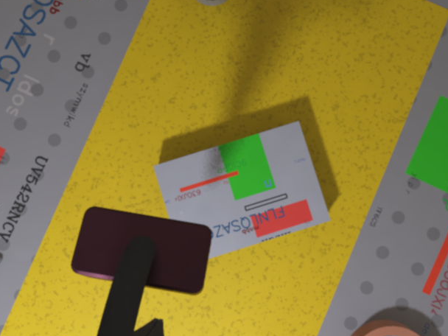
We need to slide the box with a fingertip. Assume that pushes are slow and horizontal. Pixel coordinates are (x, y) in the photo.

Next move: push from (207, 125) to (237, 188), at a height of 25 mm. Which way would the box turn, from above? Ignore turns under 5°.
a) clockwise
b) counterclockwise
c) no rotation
c
